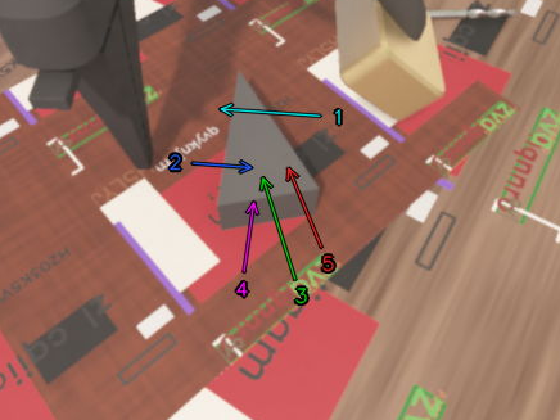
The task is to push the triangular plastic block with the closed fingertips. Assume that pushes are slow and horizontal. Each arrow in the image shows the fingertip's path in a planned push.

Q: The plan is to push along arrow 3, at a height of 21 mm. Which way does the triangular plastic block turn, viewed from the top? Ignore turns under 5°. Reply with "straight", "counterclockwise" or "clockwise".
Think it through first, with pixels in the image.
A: The push goes from [295, 279] to [263, 178].
In the image, it goes mostly up.
The center of mass is at [257, 164]. Projected to the push's height, it's at [257, 156].
The push's line passes through the center of mass.
Pushing up, through the center of mass, slides it with almost no turn.
Answer: straight
